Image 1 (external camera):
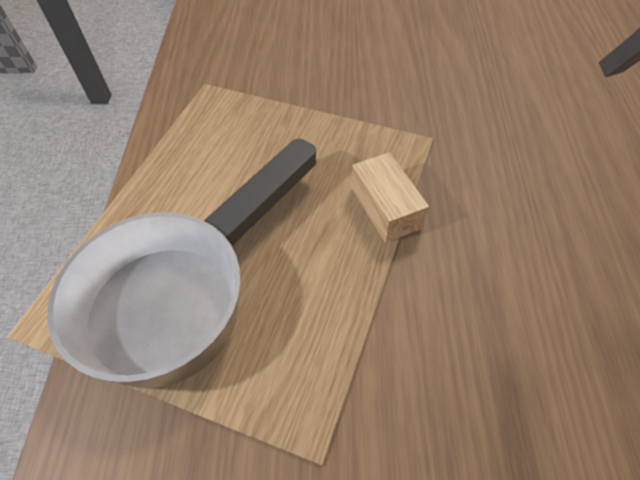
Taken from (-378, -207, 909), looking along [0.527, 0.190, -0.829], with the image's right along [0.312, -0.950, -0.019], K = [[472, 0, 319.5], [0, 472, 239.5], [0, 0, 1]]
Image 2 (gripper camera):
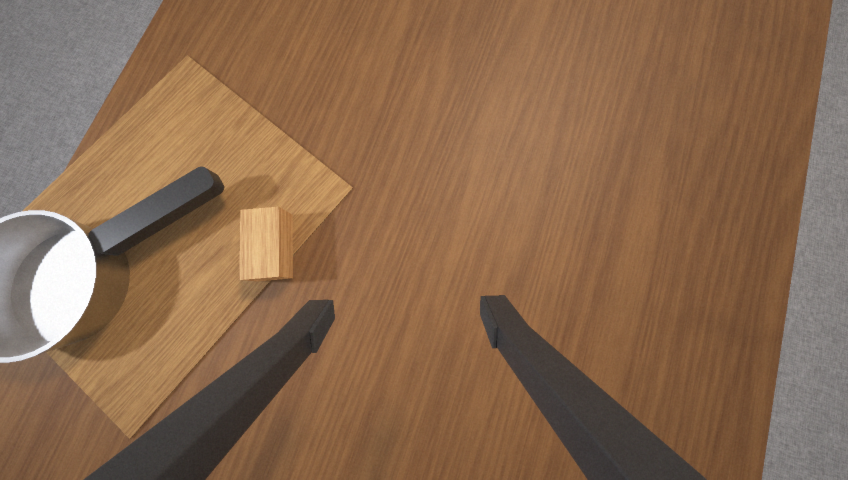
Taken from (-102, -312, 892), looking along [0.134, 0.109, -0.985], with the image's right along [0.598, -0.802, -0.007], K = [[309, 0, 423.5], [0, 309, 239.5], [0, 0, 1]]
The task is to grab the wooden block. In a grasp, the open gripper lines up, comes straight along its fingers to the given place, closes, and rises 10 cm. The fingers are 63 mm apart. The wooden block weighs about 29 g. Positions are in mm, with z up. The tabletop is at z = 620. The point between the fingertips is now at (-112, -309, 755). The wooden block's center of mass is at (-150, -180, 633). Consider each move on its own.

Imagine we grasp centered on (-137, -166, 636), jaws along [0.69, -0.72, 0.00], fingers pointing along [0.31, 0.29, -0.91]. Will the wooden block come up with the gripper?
Yes.

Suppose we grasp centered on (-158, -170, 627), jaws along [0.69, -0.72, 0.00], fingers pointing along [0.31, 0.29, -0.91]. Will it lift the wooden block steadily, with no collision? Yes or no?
Yes

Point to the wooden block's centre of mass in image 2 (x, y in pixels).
(267, 245)

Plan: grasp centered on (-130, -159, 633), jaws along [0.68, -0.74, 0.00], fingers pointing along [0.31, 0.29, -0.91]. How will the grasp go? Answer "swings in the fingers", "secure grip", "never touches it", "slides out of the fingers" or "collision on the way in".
secure grip

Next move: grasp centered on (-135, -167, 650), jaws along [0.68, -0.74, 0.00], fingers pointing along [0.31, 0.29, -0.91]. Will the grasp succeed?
No

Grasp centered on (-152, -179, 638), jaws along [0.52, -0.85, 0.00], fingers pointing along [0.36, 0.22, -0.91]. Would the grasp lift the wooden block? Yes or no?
Yes

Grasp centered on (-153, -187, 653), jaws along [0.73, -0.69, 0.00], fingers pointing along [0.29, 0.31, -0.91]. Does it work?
No.

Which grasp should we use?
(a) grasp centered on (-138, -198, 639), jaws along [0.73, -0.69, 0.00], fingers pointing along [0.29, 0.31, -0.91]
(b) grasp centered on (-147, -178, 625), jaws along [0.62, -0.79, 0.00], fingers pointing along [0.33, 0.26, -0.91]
(b)

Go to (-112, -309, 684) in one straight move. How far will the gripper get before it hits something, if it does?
All the way

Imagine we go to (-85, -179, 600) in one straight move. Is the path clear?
No

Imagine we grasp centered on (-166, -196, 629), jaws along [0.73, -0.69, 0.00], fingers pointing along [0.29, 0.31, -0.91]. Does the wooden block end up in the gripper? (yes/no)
yes
